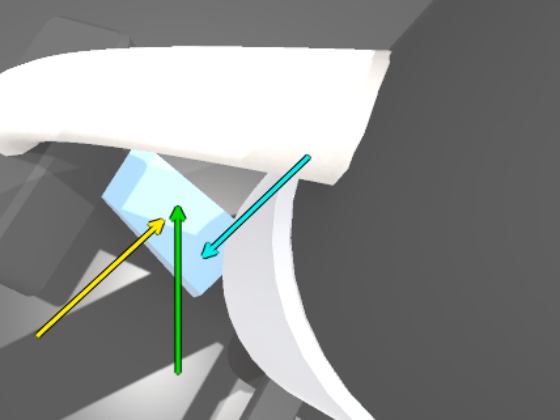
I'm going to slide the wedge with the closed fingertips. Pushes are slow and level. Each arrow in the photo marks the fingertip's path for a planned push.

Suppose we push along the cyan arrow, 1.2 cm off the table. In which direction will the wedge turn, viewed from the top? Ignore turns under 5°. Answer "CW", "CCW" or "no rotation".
CW
